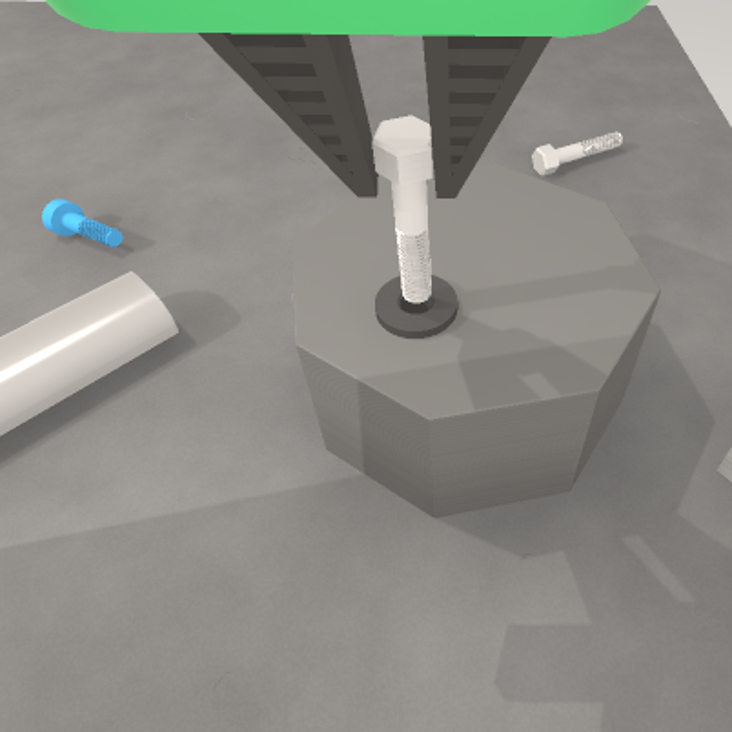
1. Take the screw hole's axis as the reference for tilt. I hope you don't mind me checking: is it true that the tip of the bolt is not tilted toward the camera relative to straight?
Yes
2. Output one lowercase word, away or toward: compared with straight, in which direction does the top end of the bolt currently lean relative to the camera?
toward
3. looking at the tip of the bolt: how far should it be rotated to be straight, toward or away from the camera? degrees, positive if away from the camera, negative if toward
-5°
